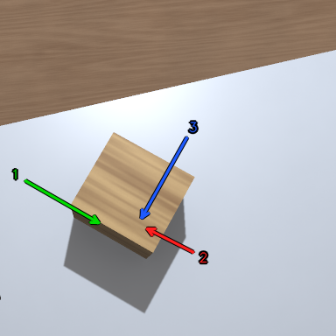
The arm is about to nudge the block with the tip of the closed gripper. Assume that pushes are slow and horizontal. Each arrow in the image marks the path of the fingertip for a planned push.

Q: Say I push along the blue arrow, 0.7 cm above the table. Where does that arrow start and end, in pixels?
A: From (186, 137) to (141, 217)

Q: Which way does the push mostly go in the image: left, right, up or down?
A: down

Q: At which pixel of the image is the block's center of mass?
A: (130, 198)

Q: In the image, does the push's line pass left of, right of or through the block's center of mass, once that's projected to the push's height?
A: Right of it

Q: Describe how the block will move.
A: It slides, and turns clockwise by about 45° (seen from above).
